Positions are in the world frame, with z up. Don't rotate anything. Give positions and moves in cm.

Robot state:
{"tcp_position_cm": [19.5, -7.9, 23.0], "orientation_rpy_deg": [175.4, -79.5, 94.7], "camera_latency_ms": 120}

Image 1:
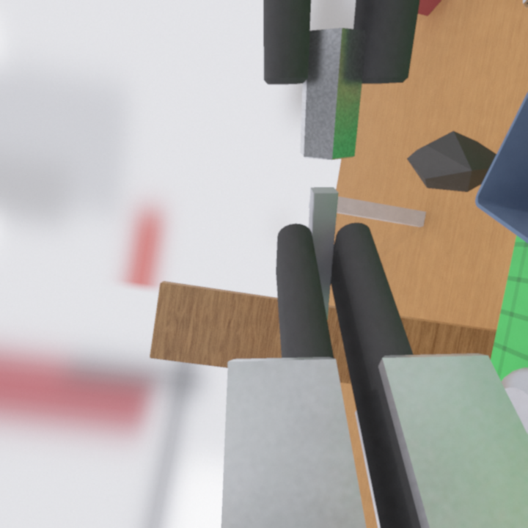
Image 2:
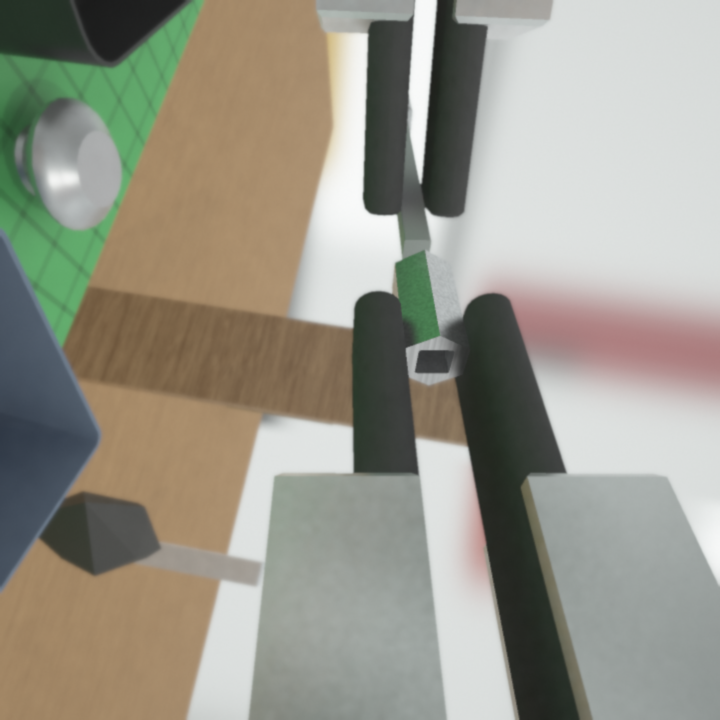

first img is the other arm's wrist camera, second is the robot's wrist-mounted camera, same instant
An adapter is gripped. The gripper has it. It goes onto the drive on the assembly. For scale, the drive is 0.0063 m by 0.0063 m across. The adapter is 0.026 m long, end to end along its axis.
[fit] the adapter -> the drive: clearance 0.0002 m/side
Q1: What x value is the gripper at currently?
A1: 19.5
